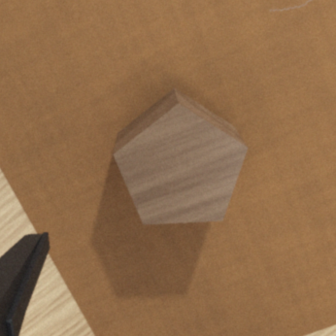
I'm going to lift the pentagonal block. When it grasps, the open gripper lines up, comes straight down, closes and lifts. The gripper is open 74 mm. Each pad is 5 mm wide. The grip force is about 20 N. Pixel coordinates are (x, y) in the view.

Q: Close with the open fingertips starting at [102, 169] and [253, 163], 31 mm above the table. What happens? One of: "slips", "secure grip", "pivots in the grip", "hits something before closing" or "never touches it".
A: secure grip
